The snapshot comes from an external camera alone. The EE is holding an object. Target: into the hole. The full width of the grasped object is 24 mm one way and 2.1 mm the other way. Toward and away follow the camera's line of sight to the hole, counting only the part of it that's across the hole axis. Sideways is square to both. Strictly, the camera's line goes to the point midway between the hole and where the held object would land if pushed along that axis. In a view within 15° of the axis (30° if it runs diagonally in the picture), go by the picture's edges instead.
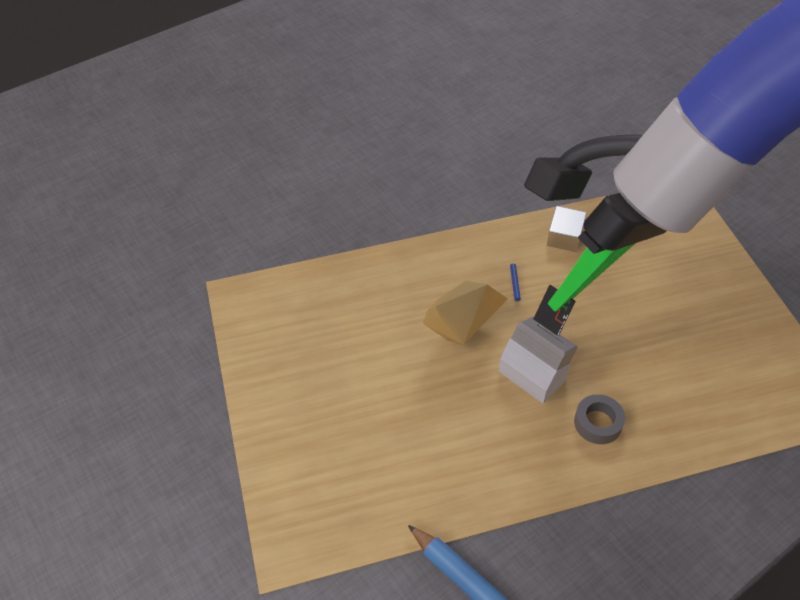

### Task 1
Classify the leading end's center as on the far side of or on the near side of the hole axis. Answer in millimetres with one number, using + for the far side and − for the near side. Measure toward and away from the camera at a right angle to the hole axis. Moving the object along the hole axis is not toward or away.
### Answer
-14.5

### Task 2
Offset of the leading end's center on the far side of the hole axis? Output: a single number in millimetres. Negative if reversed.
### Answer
-14.5
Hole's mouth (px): (550, 333)
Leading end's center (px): (545, 327)
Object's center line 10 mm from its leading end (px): (551, 316)
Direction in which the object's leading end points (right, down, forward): [-0.31, 0.82, 0.48]

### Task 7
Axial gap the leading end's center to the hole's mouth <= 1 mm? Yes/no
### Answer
No
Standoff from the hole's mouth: 9.8 mm
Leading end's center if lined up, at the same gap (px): (555, 323)
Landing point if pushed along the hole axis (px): (540, 337)
